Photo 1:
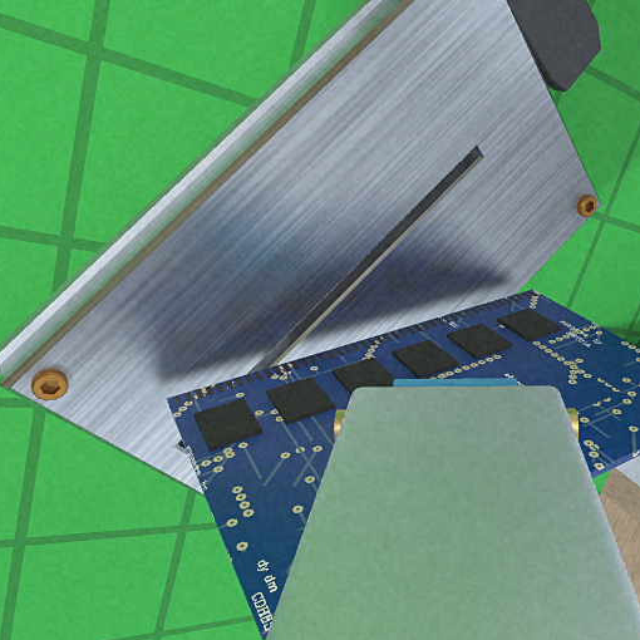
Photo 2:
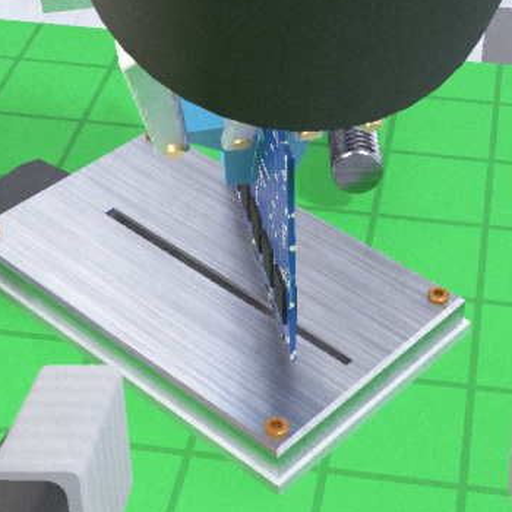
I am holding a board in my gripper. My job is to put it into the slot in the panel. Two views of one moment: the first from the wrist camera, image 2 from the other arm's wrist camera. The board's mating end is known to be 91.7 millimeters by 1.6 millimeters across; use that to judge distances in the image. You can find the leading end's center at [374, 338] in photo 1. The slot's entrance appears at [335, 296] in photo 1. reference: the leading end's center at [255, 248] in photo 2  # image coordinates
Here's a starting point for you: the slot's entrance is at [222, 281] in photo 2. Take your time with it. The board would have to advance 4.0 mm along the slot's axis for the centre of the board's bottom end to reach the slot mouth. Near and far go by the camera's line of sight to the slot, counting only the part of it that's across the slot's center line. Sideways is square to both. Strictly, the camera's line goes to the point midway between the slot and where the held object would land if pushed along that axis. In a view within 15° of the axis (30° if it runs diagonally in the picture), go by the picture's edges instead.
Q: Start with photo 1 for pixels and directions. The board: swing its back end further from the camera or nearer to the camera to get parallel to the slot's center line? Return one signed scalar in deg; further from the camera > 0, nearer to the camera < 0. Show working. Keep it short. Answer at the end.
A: If it were straight, the board would be seen about 37° from end-on
It's seen about 37° from end-on
Its back end leans 37 - 37 = 0°
So: 0
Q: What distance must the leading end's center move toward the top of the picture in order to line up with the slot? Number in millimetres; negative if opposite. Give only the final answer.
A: 1.1
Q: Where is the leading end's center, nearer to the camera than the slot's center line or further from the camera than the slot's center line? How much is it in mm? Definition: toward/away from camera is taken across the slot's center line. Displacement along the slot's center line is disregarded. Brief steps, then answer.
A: Photo 1: leading end at [374, 338], slot at [335, 296]
Photo 2: leading end at [255, 248], slot at [222, 281]
Let g be the gap along the axis, d the offset away from photo 1's camera, and s the offset downward in photo 1
s ≈ 1.1 mm
In photo 1 it looks 13.1 mm out along the axis: 0.52 g + 0.85 d - 0.01 s = 13.1
In photo 2 it looks 8.6 mm out along the axis: 0.75 g + 0.46 d - 0.46 s = 8.6
Solving: g = 4.3 mm, d = 12.8 mm
So: 12.8 mm further
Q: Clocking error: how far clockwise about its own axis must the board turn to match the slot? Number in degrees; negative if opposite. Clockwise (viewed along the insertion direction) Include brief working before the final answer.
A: Across its leading end, its midline runs from [178, 397] to [524, 293]
Matched to the slot, that would run from [238, 477] to [504, 207]
So it's rolled about 34° clockwise
So: -34
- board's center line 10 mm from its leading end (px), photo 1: [394, 357]
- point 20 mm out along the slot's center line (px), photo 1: [375, 332]
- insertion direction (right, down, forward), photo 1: [-0.51, -0.41, 0.75]
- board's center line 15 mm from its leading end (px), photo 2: [253, 204]
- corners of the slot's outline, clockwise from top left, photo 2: [110, 215], [117, 211], [348, 355], [342, 360]
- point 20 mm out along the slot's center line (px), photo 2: [218, 223]
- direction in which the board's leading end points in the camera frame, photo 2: [-0.01, 0.68, 0.73]
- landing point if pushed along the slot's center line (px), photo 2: [255, 259]
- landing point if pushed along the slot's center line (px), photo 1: [367, 331]
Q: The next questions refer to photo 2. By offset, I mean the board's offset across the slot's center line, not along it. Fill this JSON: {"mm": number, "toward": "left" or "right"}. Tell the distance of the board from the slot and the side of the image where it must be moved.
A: {"mm": 9.7, "toward": "left"}
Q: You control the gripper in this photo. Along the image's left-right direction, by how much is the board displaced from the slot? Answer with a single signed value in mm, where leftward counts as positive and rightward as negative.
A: -9.7 mm
